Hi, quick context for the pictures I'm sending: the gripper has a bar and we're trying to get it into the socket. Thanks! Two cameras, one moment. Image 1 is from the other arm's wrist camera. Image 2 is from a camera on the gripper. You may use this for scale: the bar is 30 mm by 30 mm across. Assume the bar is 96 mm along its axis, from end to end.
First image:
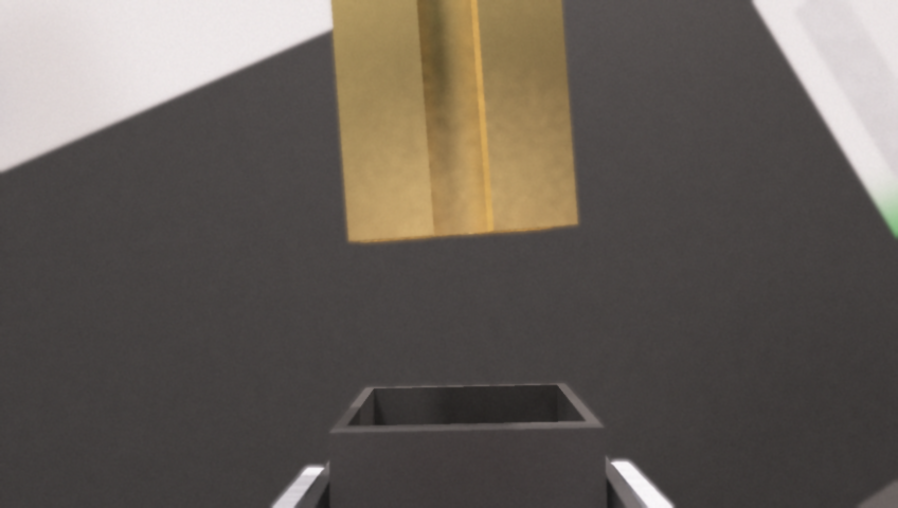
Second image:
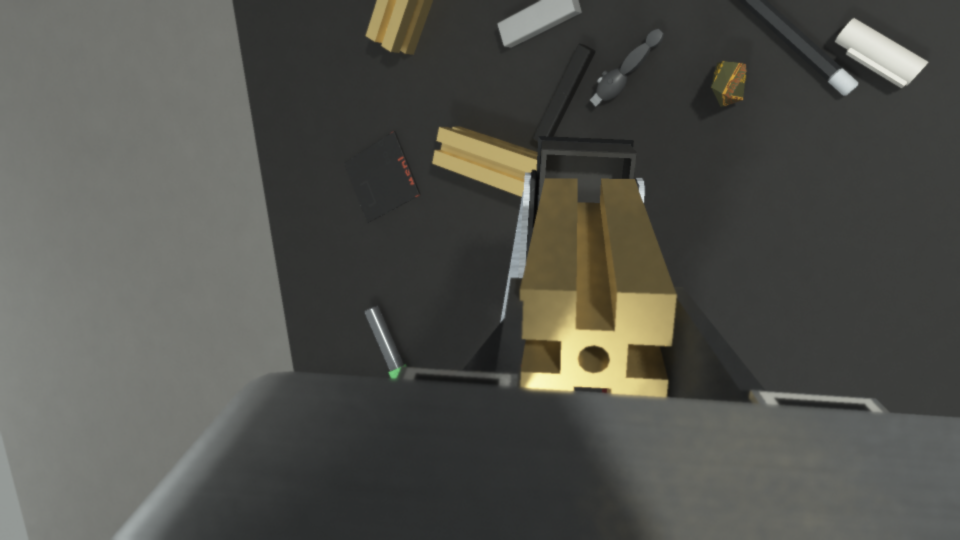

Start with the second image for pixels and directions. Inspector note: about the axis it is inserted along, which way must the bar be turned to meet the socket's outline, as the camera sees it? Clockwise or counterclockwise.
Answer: clockwise

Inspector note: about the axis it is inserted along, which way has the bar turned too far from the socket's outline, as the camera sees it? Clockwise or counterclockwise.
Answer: counterclockwise

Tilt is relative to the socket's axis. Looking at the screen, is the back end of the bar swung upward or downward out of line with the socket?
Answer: downward

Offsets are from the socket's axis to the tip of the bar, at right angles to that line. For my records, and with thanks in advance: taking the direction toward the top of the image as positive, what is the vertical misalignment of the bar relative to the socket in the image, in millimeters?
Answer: -2.4 mm

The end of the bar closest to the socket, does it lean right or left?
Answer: It leans right.

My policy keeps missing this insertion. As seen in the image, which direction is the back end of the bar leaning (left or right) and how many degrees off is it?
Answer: Left, 3 degrees

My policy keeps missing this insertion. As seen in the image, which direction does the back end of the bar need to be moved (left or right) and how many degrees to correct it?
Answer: Right, 3 degrees

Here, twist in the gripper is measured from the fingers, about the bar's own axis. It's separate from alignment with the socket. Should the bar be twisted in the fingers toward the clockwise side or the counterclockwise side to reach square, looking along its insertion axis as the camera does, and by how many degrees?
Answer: the clockwise side, 3 degrees

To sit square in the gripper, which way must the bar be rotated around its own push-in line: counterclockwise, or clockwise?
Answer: It must be rotated clockwise, by 3 degrees.
